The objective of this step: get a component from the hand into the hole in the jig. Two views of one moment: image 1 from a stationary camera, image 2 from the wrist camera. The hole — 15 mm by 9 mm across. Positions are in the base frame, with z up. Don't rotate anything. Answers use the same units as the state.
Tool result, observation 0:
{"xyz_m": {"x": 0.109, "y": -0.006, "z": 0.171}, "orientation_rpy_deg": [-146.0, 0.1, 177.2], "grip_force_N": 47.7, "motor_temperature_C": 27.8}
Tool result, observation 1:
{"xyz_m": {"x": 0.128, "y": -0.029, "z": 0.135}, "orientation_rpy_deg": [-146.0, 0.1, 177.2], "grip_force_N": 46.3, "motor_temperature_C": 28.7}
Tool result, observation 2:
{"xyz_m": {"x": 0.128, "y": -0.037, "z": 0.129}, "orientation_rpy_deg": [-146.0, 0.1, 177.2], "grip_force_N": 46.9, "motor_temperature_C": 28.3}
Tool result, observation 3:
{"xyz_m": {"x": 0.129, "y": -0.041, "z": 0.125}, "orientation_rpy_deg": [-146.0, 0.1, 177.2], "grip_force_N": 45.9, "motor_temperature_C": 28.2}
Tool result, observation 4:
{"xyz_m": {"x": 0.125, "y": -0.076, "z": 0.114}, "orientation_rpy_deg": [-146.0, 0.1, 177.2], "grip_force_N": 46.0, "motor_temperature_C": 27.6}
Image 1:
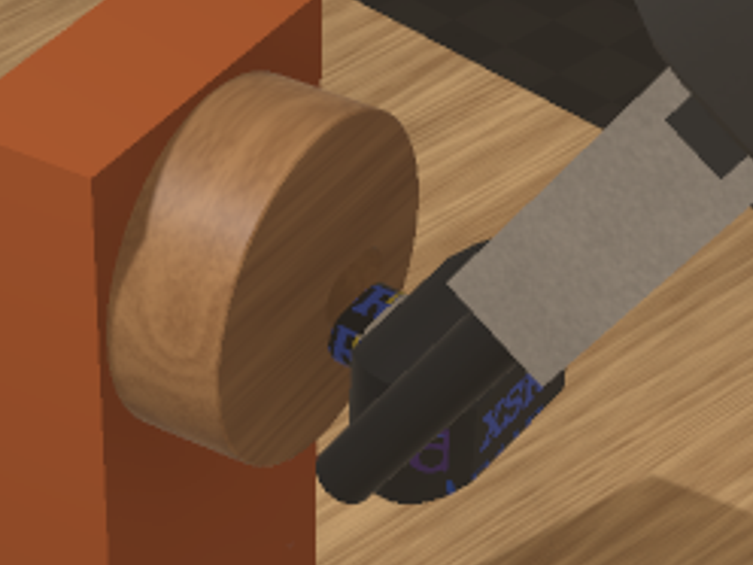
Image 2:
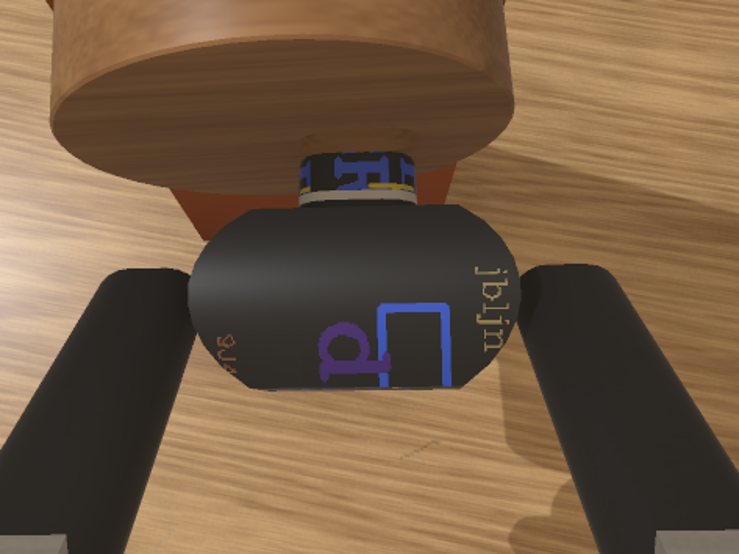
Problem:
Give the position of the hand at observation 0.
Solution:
{"x": 0.109, "y": -0.006, "z": 0.171}
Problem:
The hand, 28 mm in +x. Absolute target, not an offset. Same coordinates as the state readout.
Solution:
{"x": 0.153, "y": -0.076, "z": 0.114}
